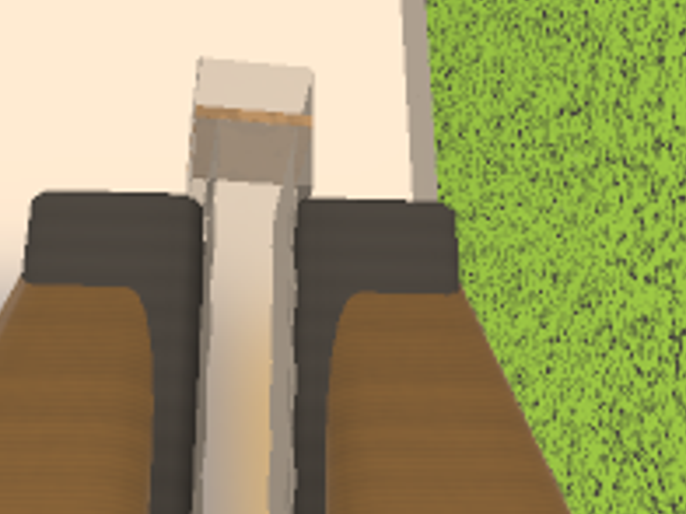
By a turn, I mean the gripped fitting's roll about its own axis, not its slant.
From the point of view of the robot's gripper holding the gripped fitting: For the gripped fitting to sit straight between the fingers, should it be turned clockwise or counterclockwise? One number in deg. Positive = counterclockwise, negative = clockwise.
5
